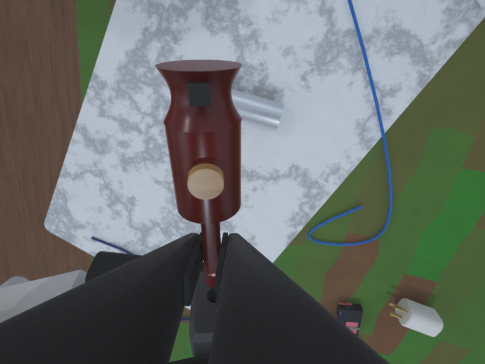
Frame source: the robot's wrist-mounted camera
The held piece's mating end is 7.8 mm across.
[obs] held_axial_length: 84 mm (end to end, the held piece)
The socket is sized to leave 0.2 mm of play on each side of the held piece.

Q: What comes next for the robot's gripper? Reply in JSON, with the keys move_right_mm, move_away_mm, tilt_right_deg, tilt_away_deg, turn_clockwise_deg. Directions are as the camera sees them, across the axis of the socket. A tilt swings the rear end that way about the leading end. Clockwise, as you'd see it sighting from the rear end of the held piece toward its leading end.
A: {"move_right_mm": 0.0, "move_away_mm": 0.1, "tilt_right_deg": 0, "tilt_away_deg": 0, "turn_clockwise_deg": 0}
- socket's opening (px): [215, 294]
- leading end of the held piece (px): [214, 280]
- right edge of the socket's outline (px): [225, 293]
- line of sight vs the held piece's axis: 39 deg
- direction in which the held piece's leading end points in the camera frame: [-0.01, 0.86, 0.51]
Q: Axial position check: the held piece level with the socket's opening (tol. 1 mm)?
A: no
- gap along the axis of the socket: 9.9 mm
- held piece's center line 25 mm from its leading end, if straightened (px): [211, 235]
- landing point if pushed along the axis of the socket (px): [215, 295]
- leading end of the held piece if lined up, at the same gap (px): [214, 279]
